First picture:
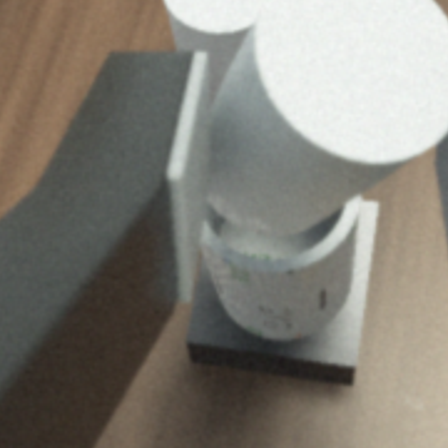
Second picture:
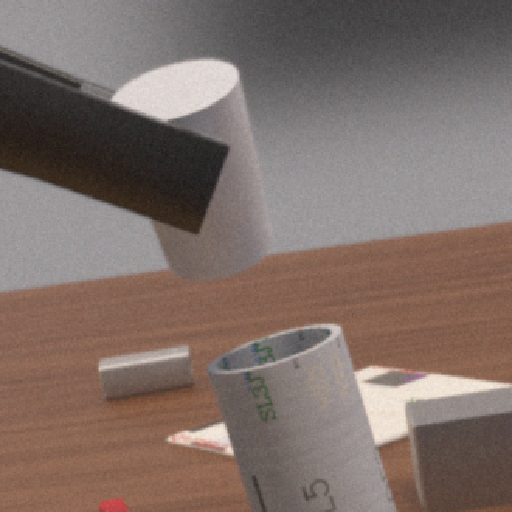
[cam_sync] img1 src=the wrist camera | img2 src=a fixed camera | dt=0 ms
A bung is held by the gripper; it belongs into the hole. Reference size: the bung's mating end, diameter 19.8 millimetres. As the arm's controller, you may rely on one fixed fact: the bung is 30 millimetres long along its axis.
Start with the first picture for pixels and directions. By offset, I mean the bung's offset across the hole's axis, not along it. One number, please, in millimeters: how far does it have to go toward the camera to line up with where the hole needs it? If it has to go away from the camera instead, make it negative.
-3.7 mm
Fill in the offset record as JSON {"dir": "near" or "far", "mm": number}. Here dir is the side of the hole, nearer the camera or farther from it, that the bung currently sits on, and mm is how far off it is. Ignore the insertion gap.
{"dir": "near", "mm": 3.7}
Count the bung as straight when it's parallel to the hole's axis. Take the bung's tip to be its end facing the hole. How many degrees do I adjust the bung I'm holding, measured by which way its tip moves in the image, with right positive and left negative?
20°
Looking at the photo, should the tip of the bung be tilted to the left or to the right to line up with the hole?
To the right.
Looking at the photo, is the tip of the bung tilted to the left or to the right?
To the left.
